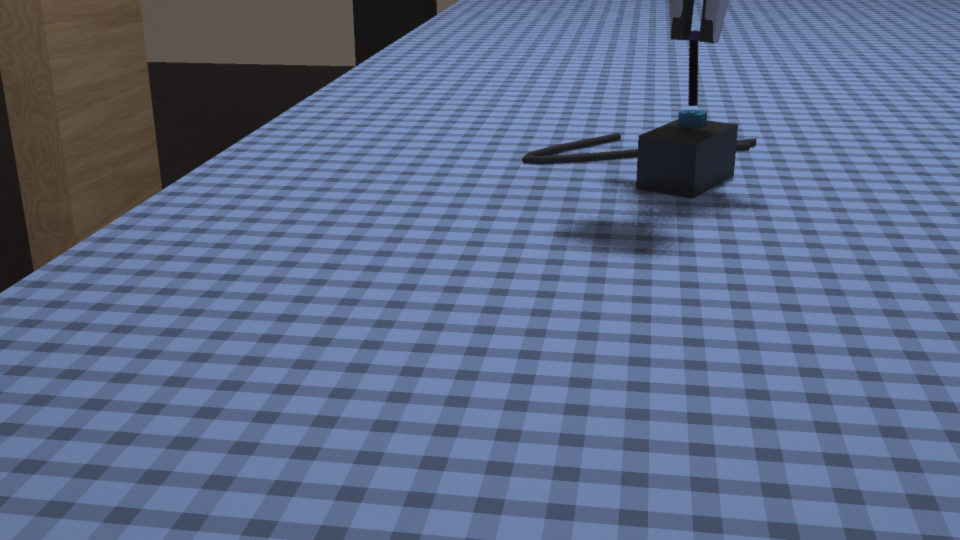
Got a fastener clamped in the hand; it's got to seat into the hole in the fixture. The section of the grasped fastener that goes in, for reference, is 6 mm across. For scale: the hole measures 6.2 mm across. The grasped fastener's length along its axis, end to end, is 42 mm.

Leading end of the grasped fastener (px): (693, 105)
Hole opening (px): (693, 112)
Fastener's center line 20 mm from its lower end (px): (693, 70)
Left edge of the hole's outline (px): (687, 112)
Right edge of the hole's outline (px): (698, 112)
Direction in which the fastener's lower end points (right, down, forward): [0.05, 0.94, 0.32]
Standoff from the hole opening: 4.3 mm
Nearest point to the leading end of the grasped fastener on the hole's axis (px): (693, 105)
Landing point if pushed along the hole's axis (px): (692, 112)
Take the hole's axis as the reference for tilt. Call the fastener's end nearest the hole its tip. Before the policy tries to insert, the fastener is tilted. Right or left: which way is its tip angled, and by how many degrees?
Right, 3 degrees
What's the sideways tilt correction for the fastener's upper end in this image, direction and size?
Right, 3°
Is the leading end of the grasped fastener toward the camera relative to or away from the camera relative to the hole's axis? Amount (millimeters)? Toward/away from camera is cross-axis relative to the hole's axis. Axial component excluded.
Unclear from this view: somewhere between 10.0 mm toward and 3.0 mm away. I'd look again from closer, or from another side.
